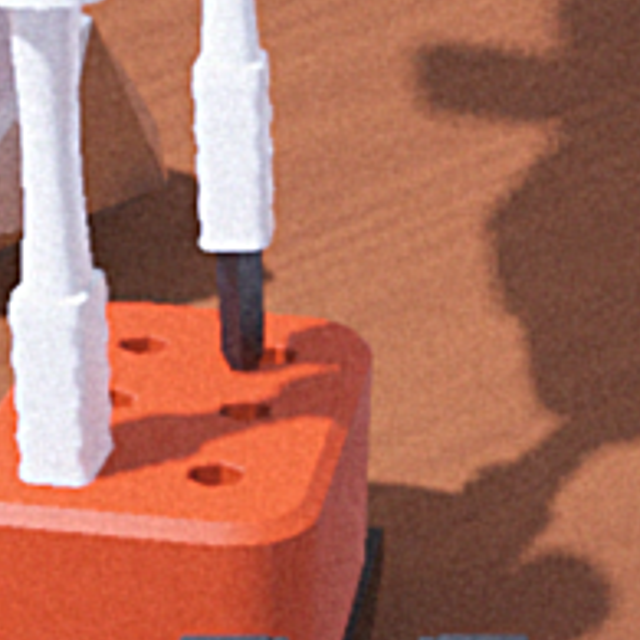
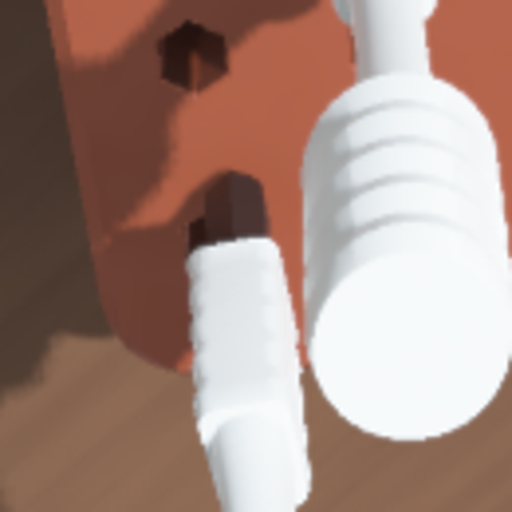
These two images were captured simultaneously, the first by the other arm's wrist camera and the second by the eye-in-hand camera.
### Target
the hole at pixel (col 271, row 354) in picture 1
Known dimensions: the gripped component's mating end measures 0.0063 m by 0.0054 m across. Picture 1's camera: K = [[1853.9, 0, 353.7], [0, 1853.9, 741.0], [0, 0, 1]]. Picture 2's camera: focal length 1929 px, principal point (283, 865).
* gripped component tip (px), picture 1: (244, 367)
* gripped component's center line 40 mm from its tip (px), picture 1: (230, 27)
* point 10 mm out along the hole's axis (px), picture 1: (272, 277)
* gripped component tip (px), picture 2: (235, 187)
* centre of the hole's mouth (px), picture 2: (215, 243)
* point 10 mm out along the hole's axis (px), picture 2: (213, 308)
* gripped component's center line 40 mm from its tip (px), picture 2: (256, 489)
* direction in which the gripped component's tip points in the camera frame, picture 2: [-0.06, -0.81, 0.59]
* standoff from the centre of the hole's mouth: 0 mm
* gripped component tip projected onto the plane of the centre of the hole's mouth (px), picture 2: (235, 185)
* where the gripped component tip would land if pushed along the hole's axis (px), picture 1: (244, 370)

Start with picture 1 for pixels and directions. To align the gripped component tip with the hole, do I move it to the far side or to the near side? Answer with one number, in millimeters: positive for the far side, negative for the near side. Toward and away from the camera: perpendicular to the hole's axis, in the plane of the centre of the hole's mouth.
5

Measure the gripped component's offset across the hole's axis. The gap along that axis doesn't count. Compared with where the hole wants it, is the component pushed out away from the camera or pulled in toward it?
Pulled in

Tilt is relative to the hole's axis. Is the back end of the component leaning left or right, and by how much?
Left, 3°

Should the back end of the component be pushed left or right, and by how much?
Right, 3°

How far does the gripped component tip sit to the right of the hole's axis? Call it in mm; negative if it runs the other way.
-3

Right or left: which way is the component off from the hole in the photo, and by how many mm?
Left, 3 mm
